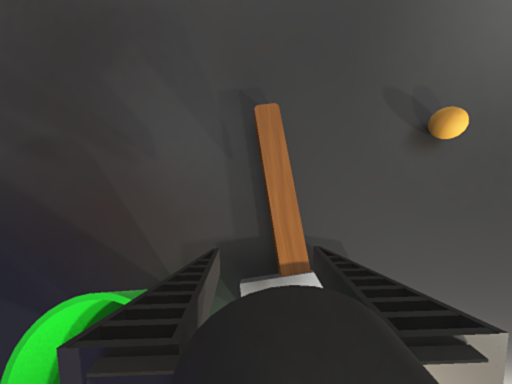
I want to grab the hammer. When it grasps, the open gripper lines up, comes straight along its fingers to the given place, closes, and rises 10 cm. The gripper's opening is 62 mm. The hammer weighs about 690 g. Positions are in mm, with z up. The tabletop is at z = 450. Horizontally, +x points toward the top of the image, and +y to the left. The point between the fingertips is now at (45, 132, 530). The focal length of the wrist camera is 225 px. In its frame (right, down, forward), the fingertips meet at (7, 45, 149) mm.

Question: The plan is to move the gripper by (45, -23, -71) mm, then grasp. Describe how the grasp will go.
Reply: It swings in the fingers, since they grip too far from its center of mass.

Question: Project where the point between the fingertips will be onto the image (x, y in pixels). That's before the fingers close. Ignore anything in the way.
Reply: (283, 210)

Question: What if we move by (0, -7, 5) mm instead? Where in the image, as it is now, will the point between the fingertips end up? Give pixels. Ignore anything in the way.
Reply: (278, 260)

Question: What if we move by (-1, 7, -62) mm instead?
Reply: (255, 257)
